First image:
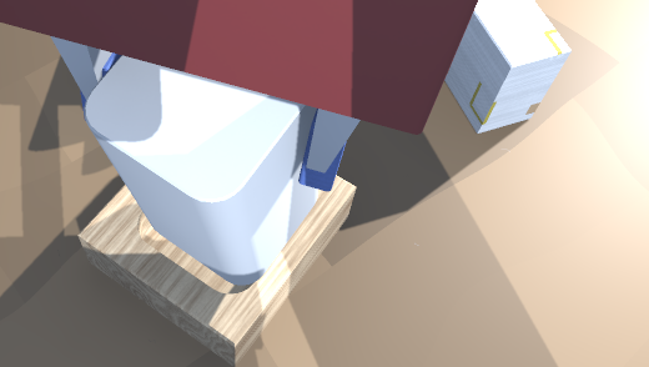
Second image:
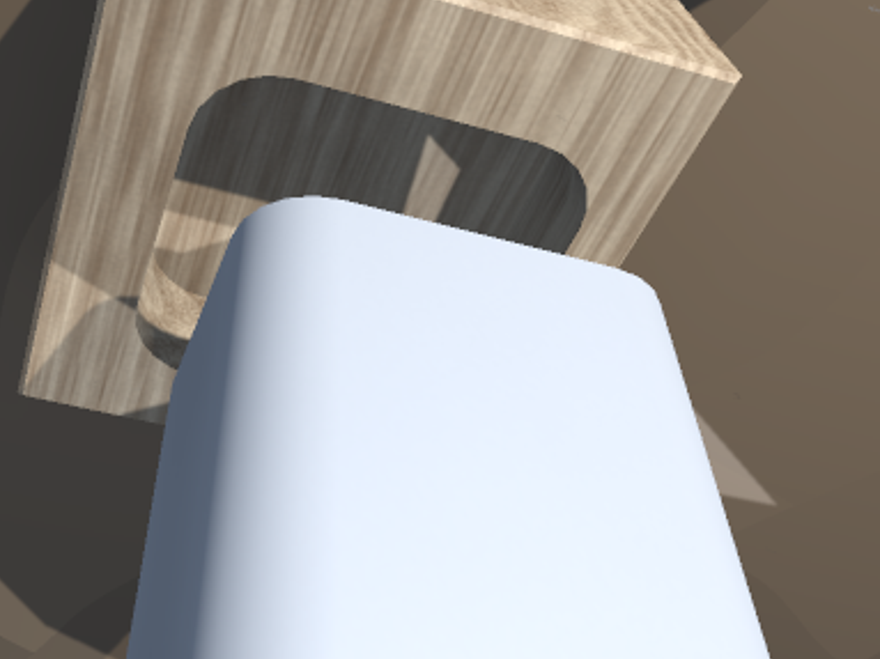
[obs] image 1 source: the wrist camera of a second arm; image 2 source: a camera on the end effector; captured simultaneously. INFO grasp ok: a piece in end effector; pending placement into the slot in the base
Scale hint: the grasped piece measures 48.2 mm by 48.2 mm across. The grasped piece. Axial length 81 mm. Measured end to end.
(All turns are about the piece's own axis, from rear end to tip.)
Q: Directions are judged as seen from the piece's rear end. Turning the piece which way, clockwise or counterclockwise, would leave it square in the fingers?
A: counterclockwise
